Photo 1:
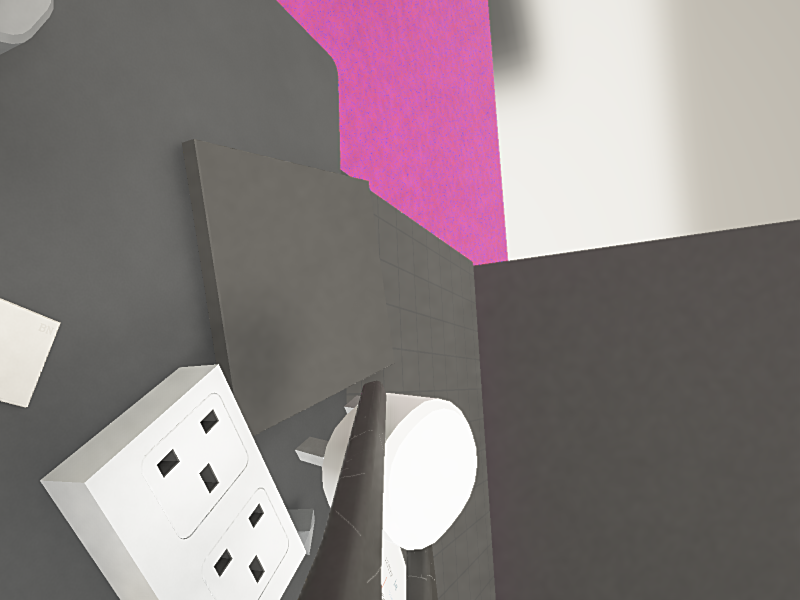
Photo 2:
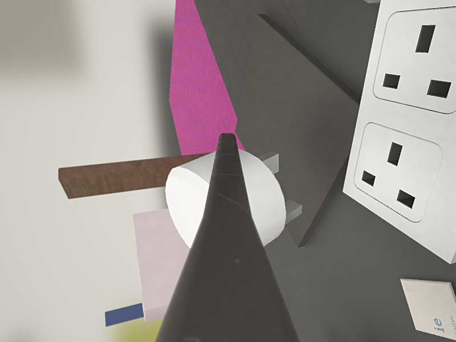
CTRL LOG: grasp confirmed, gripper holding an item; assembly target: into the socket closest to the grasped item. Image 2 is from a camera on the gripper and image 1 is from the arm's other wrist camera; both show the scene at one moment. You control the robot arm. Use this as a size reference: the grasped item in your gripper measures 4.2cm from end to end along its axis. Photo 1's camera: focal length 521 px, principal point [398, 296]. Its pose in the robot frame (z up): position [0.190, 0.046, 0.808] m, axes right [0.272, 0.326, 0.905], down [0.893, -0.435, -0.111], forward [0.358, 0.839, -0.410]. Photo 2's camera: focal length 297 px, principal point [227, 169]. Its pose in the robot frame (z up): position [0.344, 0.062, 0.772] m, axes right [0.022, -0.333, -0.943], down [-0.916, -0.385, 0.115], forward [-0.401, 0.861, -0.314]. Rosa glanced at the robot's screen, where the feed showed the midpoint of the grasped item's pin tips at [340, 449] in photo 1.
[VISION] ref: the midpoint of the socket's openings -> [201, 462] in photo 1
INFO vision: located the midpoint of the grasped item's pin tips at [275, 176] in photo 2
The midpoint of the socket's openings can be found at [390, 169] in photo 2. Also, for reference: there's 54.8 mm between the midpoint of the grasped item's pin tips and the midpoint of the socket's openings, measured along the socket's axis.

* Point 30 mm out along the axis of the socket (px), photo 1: [267, 463]
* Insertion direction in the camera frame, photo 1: [-0.91, 0.11, 0.41]
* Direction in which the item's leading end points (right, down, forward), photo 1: [-0.70, 0.05, 0.72]
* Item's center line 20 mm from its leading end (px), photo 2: [240, 195]
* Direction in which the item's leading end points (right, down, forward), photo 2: [0.76, -0.35, 0.55]
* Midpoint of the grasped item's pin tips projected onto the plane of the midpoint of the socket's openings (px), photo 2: [377, 162]
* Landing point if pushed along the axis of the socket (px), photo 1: [214, 448]
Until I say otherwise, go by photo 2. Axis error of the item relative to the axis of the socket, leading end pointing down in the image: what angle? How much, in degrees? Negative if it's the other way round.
-16
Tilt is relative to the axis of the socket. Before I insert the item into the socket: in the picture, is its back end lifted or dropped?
Dropped
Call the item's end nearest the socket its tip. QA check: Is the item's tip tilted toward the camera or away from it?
The tip is tilted 15° away from the camera.
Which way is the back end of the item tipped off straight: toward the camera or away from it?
The back end is tipped toward the camera.
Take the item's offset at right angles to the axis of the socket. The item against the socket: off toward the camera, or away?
away
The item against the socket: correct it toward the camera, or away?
toward the camera
